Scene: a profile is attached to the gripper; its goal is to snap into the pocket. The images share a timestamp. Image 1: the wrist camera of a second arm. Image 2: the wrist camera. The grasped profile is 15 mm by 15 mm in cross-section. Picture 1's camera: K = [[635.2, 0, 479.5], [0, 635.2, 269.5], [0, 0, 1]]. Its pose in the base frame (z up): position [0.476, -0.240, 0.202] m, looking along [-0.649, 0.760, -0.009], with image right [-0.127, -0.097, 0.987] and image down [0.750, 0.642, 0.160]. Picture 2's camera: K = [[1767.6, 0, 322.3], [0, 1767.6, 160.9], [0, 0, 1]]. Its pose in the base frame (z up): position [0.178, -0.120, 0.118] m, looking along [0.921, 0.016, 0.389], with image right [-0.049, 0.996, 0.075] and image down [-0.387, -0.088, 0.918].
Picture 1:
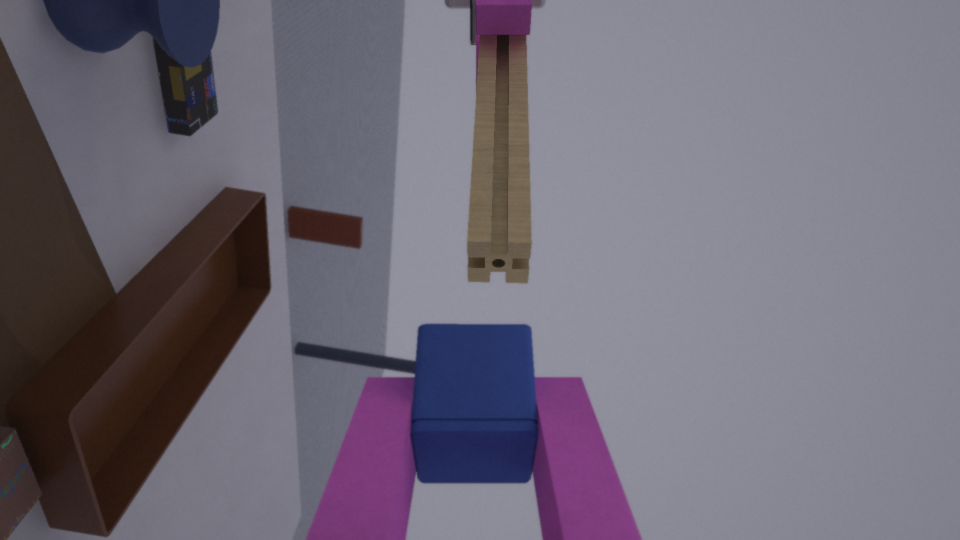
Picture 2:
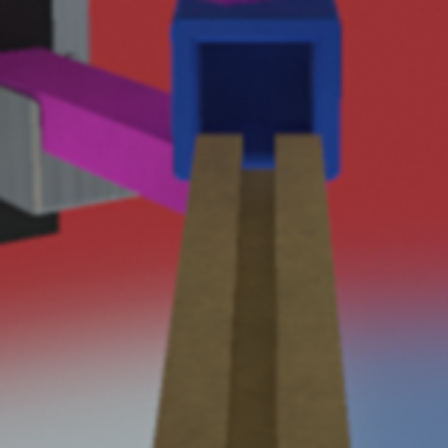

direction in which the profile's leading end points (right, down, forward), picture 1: [-0.03, 0.77, -0.64]
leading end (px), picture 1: (498, 263)
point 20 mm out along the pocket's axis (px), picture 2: (257, 137)
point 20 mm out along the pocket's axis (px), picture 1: (474, 281)
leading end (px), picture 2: (258, 194)
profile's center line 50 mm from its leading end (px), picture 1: (501, 131)
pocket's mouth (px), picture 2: (256, 100)
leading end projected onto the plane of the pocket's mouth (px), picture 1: (501, 354)

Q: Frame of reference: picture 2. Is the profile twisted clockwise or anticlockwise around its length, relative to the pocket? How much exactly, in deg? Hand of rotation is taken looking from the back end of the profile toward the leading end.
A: 0°
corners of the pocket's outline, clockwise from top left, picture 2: (197, 42), (315, 42), (314, 156), (198, 156)
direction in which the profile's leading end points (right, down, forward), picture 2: [-0.03, -0.30, 0.95]
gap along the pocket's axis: 26 mm
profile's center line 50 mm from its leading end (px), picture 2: (255, 360)

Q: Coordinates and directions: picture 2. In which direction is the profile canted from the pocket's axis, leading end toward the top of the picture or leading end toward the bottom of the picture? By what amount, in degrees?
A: up, 2°
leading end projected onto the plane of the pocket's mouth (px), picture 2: (257, 140)
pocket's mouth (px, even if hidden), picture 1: (474, 353)

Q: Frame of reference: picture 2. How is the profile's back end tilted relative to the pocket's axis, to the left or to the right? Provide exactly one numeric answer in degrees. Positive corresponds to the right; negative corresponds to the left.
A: -1

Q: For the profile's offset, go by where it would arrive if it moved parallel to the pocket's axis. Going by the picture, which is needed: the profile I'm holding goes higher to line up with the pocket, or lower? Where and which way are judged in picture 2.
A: higher
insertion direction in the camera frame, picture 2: [-0.04, -0.26, 0.96]

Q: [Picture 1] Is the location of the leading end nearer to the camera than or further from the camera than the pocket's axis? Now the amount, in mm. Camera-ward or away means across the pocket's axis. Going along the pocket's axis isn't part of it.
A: 0 mm
